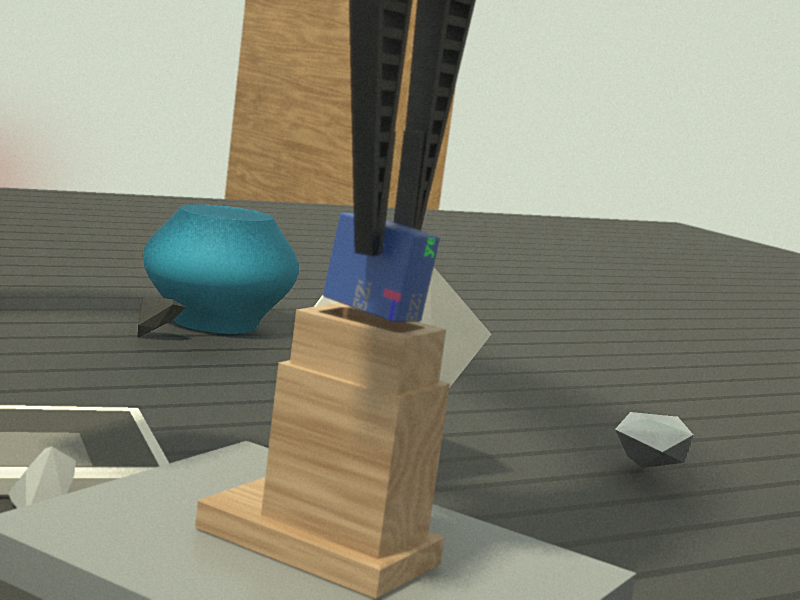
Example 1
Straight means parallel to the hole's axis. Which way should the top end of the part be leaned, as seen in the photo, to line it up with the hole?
Left
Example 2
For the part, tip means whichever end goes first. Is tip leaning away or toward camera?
toward
